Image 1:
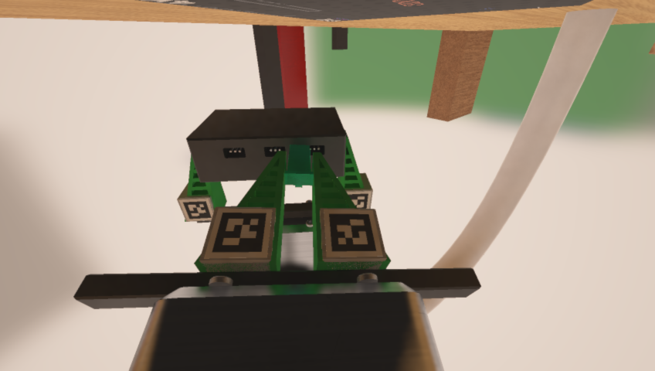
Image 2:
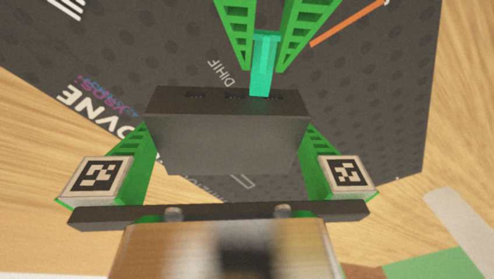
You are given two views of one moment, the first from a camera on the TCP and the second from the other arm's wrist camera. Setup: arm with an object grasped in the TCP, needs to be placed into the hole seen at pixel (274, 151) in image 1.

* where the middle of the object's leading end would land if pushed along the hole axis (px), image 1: [299, 148]
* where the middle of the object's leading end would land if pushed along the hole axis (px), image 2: [258, 94]
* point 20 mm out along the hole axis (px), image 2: [236, 51]
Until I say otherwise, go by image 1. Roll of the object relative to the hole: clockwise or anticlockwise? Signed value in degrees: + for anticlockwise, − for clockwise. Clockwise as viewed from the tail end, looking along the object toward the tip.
-4
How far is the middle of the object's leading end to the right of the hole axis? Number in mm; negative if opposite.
10.9
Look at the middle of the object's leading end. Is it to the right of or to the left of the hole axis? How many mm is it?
10.9 mm right
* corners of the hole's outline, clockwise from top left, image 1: [263, 146], [284, 146], [285, 156], [265, 156]
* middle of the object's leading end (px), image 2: [258, 93]
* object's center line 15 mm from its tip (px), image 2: [262, 63]
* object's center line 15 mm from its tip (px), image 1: [299, 164]
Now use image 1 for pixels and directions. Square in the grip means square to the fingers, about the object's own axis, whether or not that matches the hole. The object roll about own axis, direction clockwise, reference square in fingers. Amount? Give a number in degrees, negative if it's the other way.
0
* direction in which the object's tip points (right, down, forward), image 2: [-0.06, 0.68, 0.73]
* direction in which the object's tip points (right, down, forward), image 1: [-0.08, -0.54, 0.84]
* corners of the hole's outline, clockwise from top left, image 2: [224, 91], [244, 92], [245, 98], [224, 98]
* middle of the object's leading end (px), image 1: [299, 149]
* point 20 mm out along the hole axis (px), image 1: [270, 173]
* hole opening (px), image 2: [235, 95]
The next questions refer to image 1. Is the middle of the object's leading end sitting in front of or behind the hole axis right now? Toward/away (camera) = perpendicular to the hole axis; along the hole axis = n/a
in front
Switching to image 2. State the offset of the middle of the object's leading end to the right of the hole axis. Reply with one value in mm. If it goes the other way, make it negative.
11.1
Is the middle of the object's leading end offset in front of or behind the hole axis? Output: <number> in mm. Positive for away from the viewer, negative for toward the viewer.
2.2
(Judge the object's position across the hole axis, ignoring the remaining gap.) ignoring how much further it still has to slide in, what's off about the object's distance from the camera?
it's too far
